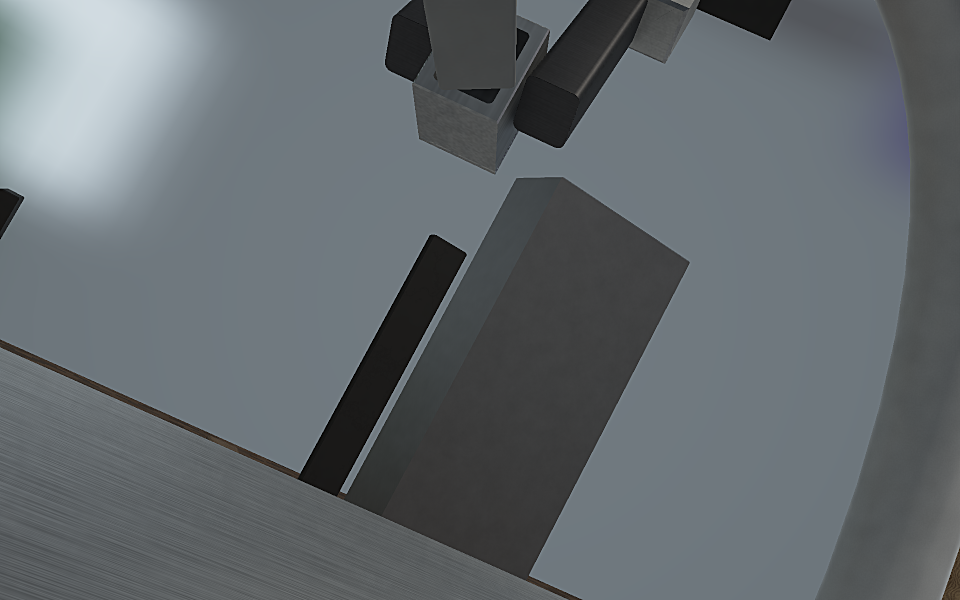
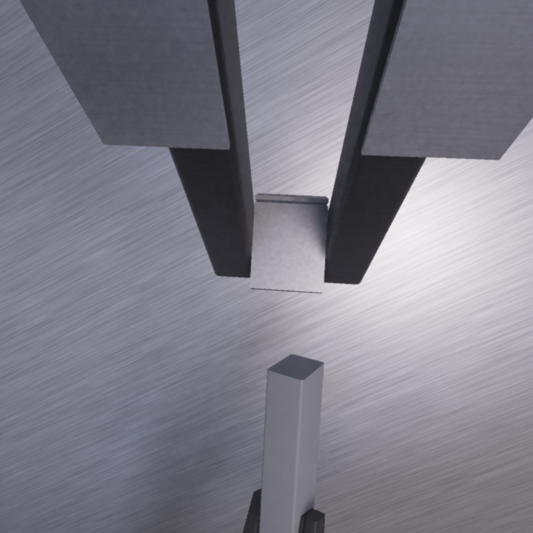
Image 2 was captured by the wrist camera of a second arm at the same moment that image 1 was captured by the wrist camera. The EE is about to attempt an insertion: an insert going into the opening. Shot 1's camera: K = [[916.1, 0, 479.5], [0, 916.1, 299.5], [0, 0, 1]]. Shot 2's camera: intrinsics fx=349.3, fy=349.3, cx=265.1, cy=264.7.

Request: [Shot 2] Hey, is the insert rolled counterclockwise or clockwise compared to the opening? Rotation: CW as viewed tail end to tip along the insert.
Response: counterclockwise
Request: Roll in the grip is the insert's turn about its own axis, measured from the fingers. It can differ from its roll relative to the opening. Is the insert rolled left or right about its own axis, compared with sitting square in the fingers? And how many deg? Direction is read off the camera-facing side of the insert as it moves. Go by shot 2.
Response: 0°
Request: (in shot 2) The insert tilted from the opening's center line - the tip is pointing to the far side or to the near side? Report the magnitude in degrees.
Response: near side, 5°
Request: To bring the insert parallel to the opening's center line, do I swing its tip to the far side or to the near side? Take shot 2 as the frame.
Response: far side
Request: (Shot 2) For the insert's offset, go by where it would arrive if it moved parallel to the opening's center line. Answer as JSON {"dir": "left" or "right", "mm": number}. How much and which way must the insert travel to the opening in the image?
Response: {"dir": "left", "mm": 5.4}
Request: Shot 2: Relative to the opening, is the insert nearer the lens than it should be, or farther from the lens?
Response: Farther
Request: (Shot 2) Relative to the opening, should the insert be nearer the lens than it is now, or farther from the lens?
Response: Nearer
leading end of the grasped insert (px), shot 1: (476, 40)
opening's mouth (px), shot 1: (481, 55)
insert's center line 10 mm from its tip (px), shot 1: (474, 14)
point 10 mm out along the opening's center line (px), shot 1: (482, 31)
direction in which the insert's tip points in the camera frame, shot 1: [0.03, 0.19, 0.98]
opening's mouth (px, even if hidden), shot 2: (286, 287)
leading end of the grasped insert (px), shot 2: (296, 366)
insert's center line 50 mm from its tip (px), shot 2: (289, 486)
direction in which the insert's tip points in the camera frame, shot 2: [0.05, -0.99, -0.12]
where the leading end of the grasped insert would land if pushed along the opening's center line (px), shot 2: (301, 285)
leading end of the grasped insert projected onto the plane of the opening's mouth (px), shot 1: (476, 115)
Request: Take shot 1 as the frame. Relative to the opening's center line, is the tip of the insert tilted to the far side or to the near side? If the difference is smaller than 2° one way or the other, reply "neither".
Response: far side
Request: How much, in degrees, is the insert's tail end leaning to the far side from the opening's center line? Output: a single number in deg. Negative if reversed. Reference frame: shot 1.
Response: -5
